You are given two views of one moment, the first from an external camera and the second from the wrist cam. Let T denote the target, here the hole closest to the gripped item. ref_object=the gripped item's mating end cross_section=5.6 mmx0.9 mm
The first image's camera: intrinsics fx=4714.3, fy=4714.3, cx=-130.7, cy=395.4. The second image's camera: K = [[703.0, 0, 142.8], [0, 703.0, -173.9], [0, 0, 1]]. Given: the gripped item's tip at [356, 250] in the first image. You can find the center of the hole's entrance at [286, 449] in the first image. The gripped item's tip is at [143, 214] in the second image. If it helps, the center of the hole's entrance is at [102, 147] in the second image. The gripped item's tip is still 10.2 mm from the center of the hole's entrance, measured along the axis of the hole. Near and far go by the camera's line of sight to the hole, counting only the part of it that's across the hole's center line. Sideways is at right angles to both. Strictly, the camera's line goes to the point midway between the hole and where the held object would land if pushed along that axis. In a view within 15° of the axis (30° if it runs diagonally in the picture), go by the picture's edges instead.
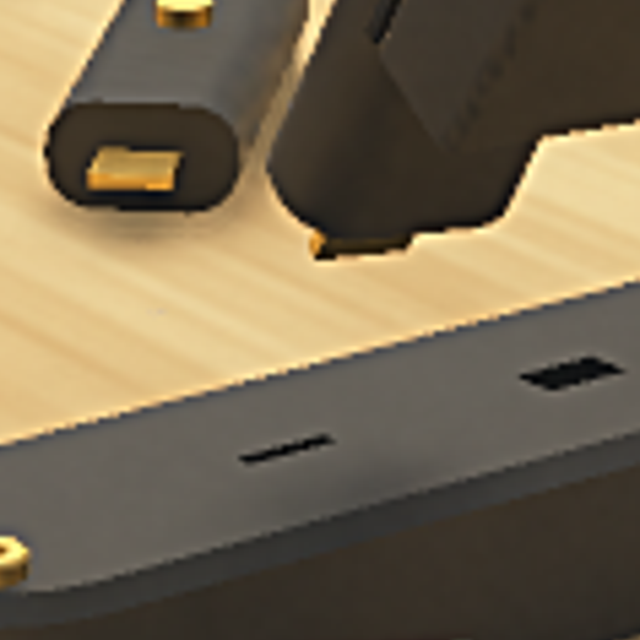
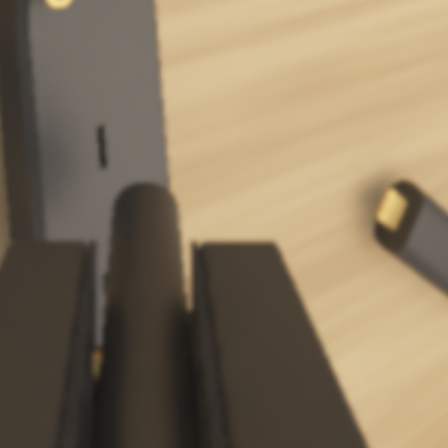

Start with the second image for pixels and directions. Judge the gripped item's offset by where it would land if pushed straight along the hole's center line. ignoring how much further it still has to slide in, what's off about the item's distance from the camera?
it's too far

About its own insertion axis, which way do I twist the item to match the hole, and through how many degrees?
Counterclockwise, through 10 degrees.

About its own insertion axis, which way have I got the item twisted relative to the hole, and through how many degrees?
Clockwise, through 10 degrees.

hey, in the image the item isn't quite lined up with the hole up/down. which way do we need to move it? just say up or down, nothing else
up

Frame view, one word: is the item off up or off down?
down

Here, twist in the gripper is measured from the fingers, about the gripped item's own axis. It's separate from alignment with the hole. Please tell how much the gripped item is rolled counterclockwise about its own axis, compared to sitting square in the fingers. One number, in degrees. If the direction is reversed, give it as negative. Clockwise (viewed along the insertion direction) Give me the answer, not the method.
-5

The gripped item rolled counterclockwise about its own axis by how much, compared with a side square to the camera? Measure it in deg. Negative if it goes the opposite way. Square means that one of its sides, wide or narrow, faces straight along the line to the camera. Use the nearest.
-5

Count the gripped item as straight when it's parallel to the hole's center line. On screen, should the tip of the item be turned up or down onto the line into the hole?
down

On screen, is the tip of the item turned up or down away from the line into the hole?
up

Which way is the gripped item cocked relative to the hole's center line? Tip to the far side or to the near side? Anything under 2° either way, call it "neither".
Far side

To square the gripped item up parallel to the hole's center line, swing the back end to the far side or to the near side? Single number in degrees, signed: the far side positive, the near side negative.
23
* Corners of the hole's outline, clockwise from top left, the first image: [235, 458], [324, 434], [337, 441], [248, 465]
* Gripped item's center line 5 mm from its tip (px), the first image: [386, 184]
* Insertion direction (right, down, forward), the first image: [0.03, 0.94, 0.35]
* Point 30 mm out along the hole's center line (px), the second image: [247, 262]
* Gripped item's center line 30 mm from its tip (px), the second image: [143, 428]
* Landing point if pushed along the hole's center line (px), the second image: [103, 180]
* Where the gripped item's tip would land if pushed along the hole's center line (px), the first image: [355, 432]
